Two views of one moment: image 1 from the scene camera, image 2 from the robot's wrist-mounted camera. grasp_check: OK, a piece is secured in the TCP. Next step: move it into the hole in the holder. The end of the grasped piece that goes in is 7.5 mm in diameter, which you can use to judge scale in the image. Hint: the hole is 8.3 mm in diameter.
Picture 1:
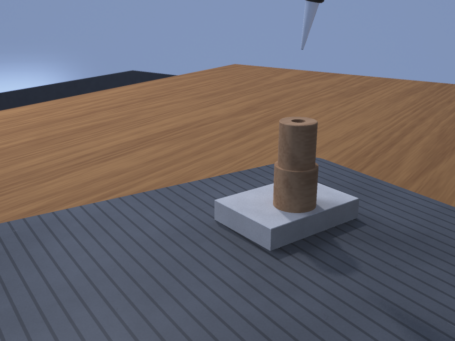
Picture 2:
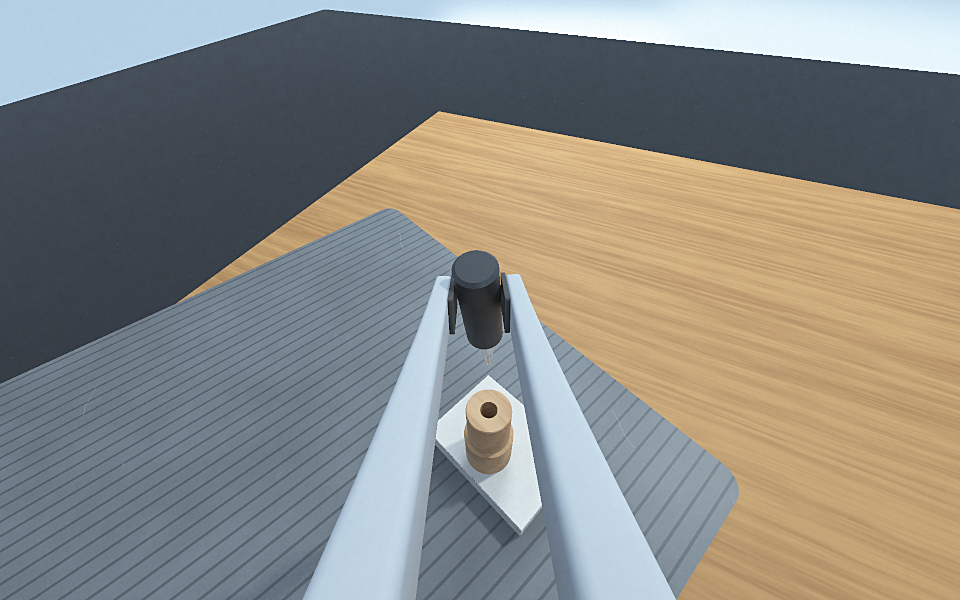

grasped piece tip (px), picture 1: [301, 49]
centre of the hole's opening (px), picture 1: [298, 120]
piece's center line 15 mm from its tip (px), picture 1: [308, 21]
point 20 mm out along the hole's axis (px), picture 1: [300, 86]
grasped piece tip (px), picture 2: [489, 363]
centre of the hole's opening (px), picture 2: [488, 410]
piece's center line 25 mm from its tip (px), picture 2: [485, 335]
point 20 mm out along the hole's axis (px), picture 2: [488, 389]
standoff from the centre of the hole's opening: 40.7 mm
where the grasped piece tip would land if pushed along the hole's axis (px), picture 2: [488, 410]
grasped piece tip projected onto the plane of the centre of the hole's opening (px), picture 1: [298, 120]
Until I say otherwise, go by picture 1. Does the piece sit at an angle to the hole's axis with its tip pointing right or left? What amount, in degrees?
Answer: 10 deg left
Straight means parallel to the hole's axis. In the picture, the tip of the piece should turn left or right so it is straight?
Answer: right
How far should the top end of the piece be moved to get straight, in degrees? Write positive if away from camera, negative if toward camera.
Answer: +4°
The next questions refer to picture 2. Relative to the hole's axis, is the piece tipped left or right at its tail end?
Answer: left
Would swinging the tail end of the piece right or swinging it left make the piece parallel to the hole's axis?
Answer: right
